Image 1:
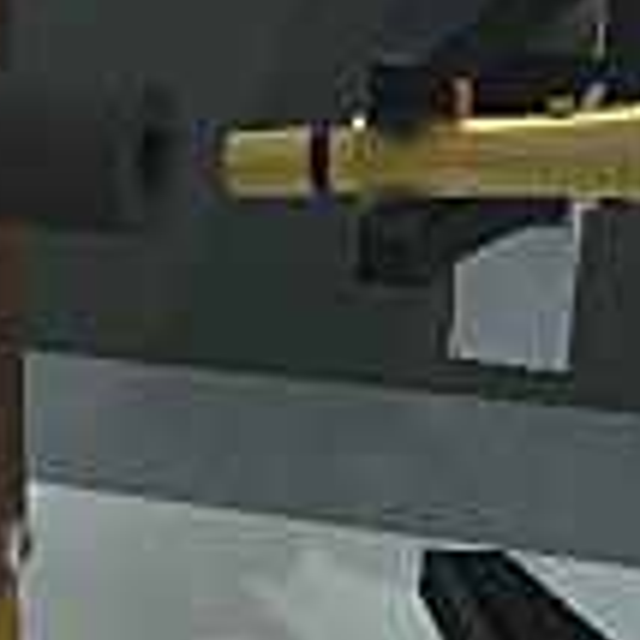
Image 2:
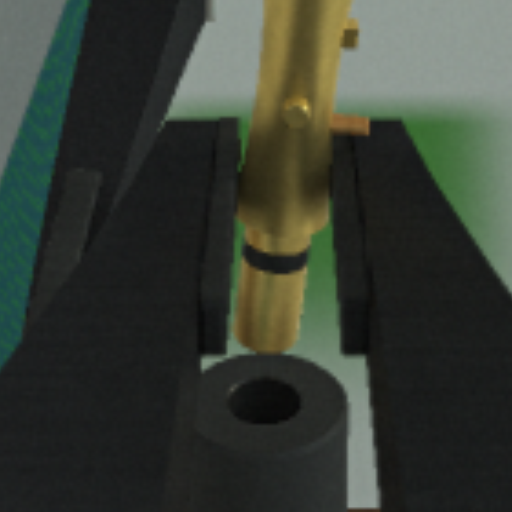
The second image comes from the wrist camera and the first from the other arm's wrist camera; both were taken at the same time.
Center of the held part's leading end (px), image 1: (234, 163)
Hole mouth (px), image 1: (152, 160)
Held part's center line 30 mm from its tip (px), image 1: (612, 152)
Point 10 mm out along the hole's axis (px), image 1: (264, 170)
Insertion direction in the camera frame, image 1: [-0.92, -0.12, 0.38]
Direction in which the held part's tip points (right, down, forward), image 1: [-0.91, -0.02, 0.42]
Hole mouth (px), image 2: (264, 399)
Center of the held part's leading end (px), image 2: (264, 334)
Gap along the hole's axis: 6.9 mm
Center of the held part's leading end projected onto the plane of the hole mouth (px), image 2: (265, 409)
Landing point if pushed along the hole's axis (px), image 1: (157, 156)
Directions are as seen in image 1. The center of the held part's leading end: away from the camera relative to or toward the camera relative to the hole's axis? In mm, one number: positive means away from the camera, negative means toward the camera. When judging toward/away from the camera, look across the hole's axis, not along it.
1.2
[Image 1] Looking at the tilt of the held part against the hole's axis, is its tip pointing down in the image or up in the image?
Down
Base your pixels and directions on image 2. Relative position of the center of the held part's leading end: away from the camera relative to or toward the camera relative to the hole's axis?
Toward
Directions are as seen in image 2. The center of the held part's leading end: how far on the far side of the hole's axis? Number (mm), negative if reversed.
-1.2
